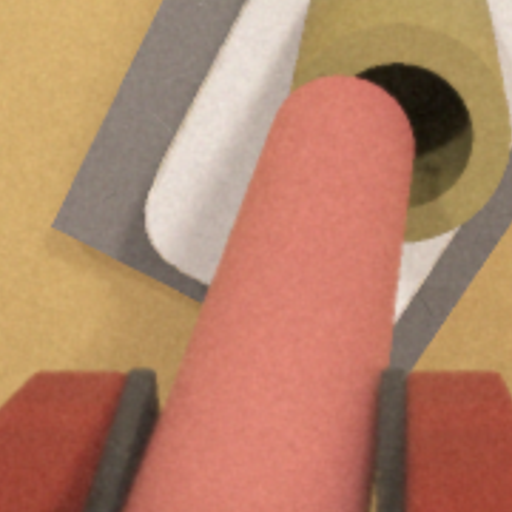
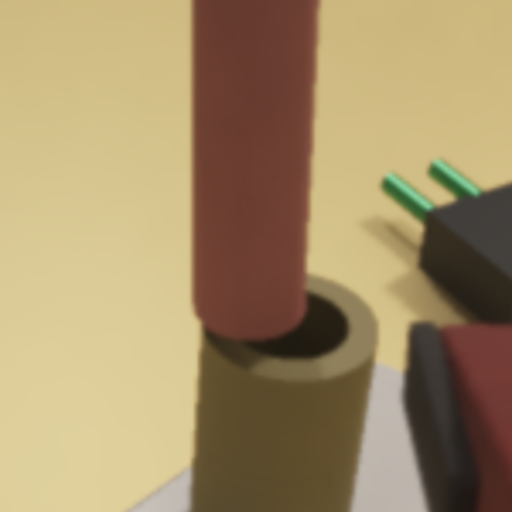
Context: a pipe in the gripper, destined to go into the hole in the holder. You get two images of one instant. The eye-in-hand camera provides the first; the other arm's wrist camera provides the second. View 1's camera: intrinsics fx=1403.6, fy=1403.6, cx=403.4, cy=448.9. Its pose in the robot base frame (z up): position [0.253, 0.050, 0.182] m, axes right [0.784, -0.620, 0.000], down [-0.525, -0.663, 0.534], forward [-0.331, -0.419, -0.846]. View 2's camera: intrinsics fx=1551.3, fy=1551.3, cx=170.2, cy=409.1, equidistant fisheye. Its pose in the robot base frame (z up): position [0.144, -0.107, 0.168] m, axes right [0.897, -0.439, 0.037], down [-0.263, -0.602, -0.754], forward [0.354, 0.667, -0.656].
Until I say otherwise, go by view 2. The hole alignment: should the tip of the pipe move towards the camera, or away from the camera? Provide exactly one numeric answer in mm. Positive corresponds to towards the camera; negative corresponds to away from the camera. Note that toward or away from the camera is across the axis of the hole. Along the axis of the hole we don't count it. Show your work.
View 2: leading end at [248, 305], hole at [290, 323]
View 1: leading end at [341, 147], hole at [397, 138]
Let g be the gap along the axis, d the offset away from view 2's camera, and s the offset to the right in view 2
s ≈ -5.1 mm
In view 2 it looks 1.5 mm out along the axis: 0.79 g + 0.61 d + 0.01 s = 1.5
In view 1 it looks 0.9 mm out along the axis: 0.34 g - 0.93 d - 0.11 s = 0.9
Solving: g = 1.8 mm, d = 0.3 mm
So: +0.3
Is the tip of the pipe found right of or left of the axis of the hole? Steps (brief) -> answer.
Leading end at [248, 305], hole at [290, 323]
Gap along the axis ≈ 1.8 mm
Pushed straight in, it lands at [247, 317]
Its miss has a component of 43.3 px left
Scale that way ≈ 8.42 px/mm
Offset = 43.3 / 8.42 = 5.1 mm
So: Left
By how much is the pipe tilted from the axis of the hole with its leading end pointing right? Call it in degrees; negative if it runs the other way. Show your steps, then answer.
Leading end at [248, 305]
30 mm back along its center line: [254, 80]
If it were straight, that would be at [267, 82]
The difference has a component of 13.2 px left
At about 9.35 px/mm, that's 13.2 / 9.35 = 1.4 mm
Its back end leans asin(1.4 / 30) = 3° that way, so its leading end points right
So: +3
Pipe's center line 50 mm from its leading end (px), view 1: [272, 427]
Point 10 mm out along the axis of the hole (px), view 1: [396, 177]
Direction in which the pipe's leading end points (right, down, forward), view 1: [0.05, -0.53, 0.85]
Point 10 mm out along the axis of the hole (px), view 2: [297, 254]
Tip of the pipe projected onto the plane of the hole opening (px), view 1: [342, 140]
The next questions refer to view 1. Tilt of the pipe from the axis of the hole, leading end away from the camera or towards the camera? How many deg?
0°
